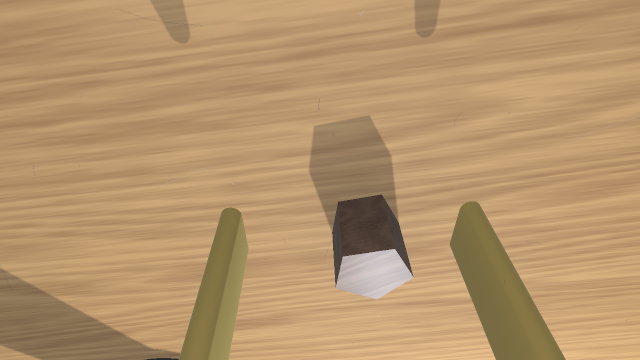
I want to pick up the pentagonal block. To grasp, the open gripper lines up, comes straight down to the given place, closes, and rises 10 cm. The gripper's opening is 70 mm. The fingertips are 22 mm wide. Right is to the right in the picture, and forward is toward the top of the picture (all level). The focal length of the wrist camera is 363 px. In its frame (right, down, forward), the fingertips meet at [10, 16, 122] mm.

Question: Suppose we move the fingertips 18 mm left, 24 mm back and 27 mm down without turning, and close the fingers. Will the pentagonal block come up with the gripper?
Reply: No.
